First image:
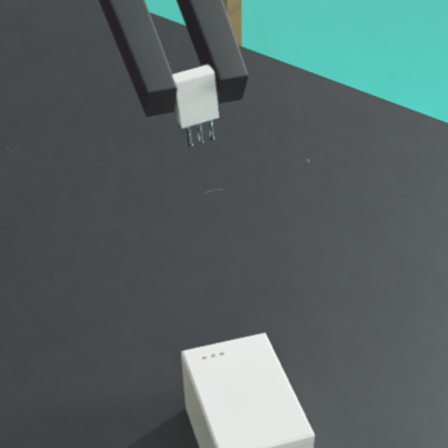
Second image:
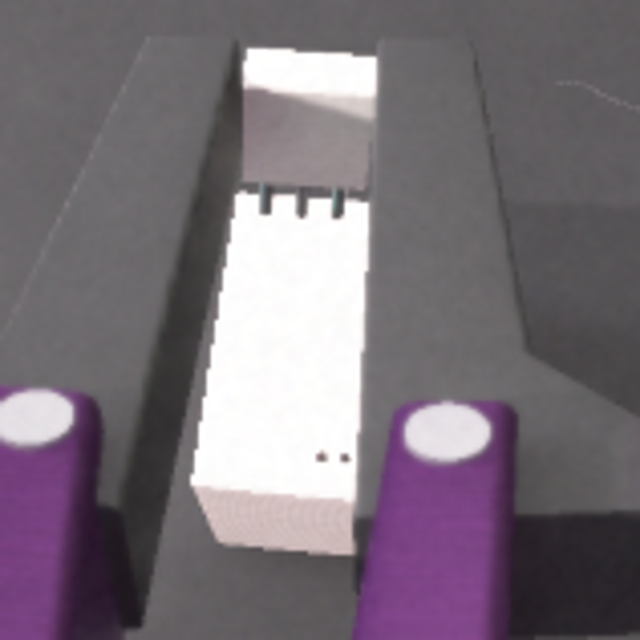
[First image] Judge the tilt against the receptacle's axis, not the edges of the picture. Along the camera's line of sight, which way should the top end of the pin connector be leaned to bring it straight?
Away from the camera
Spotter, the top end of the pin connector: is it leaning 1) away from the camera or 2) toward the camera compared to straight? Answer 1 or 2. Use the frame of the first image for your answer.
2
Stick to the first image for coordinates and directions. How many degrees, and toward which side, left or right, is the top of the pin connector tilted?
4 degrees, left
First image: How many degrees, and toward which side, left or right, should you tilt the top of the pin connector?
4 degrees, right
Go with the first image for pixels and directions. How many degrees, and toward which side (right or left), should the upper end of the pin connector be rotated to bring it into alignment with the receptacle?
4° to the right
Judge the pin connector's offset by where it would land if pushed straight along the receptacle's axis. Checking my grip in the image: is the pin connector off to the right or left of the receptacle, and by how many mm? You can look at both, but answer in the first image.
Left, 1 mm
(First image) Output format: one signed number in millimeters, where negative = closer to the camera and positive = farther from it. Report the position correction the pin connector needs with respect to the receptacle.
-5
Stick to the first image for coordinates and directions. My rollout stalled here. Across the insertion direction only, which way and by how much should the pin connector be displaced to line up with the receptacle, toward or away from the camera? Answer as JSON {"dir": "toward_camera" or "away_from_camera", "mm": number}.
{"dir": "toward_camera", "mm": 5}
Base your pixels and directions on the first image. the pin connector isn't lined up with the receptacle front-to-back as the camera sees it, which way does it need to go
forward, toward the camera
